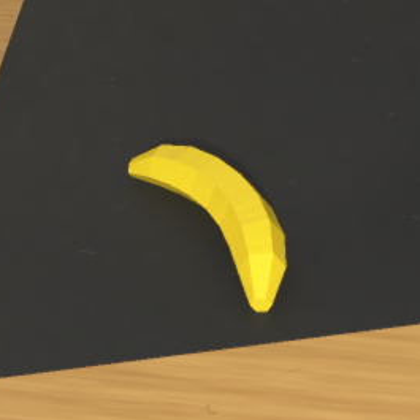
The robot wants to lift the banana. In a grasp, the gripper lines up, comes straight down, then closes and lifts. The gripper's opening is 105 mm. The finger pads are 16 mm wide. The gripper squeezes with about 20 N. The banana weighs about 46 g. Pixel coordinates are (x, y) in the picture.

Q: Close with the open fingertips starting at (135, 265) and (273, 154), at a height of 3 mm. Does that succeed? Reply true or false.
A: true
